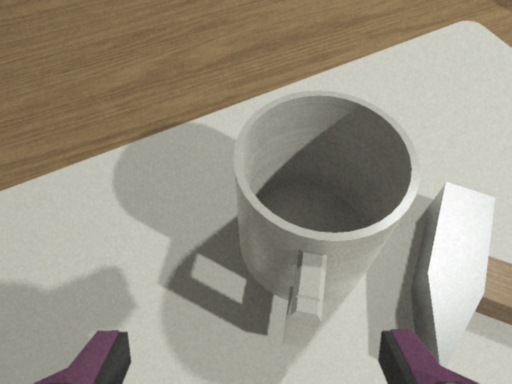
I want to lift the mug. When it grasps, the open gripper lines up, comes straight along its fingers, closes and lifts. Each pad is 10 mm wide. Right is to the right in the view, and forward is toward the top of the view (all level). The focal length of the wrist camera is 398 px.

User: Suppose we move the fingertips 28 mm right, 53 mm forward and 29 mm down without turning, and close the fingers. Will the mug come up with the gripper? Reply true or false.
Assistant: false

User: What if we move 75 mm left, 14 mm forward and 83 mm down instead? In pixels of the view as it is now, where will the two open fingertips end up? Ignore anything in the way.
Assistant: [20, 349] and [164, 349]

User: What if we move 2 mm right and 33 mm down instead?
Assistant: [161, 365] and [358, 364]

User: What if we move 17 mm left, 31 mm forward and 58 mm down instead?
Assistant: [138, 296] and [291, 296]
